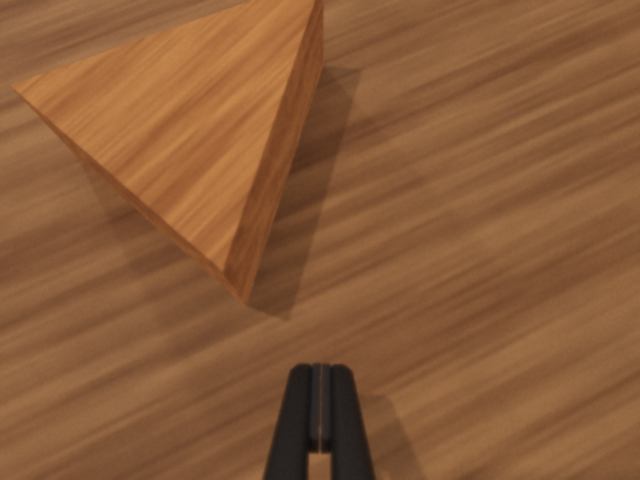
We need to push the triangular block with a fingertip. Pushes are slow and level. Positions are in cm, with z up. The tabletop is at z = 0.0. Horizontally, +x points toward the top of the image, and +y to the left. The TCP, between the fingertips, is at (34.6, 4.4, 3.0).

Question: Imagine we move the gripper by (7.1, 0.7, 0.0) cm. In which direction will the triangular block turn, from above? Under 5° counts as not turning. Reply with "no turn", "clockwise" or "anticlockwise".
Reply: anticlockwise

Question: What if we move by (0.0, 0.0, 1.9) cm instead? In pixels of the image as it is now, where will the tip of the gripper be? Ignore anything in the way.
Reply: (321, 360)

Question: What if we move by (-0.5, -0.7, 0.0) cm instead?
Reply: (359, 398)

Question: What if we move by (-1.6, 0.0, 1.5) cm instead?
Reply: (321, 470)

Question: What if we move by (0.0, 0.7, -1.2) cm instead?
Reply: (290, 375)
